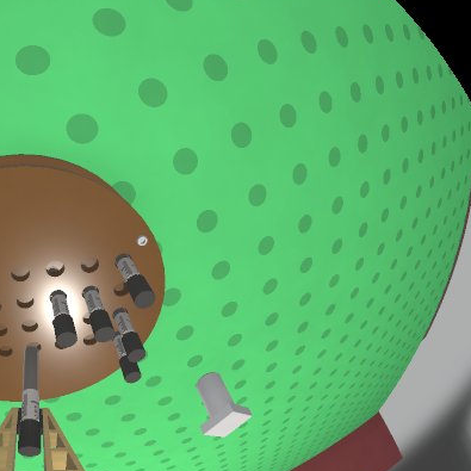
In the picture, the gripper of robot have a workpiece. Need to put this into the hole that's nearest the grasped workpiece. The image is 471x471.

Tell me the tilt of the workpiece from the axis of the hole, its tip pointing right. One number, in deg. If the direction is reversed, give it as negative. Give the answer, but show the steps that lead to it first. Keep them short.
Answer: Tip at (31, 349)
50 mm back along its center line: (30, 420)
If it were straight, that would be at (37, 420)
The difference has a component of 7.1 px left
At about 2.0 px/mm, that's 7.1 / 2.0 = 3.6 mm
Its rear end leans asin(3.6 / 50) = 4° that way, so its tip points right
Final answer: 4
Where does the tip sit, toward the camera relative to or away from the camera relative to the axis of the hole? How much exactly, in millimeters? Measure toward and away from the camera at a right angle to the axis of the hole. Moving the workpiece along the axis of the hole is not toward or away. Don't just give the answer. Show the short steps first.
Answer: Tip at (31, 349), hole at (29, 326)
Gap along the axis ≈ 19.3 mm
Pushed straight in, it lands at (29, 328)
Its miss has a component of 2.5 px away from the camera
Scale that way ≈ 1.16 px/mm
Offset = 2.5 / 1.16 = 2.2 mm
Final answer: Away, 2.2 mm
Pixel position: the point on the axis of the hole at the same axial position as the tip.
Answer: (31, 347)
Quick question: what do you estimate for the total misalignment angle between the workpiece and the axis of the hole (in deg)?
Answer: 4°
